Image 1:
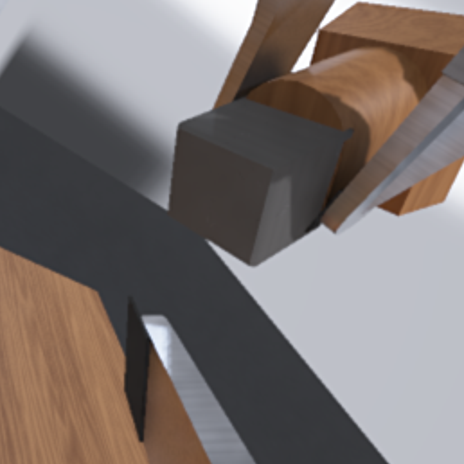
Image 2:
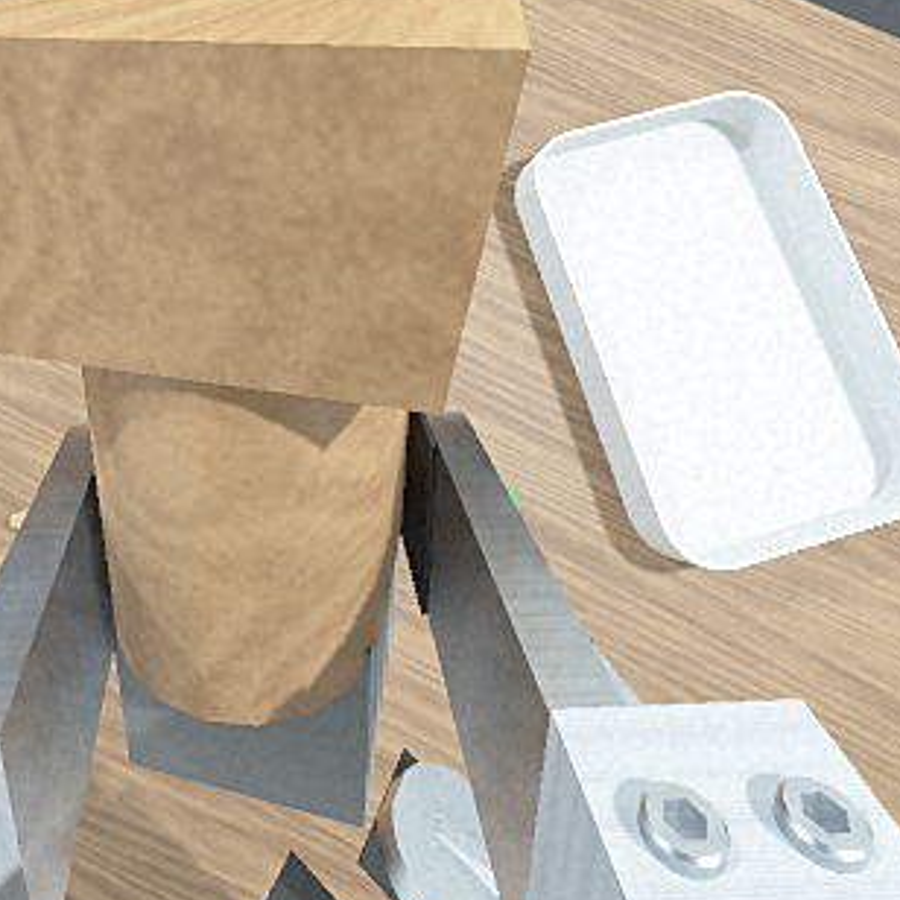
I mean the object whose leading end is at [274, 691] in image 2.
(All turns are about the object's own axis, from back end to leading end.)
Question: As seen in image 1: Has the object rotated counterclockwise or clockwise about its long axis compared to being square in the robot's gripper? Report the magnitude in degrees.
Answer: counterclockwise, 17°
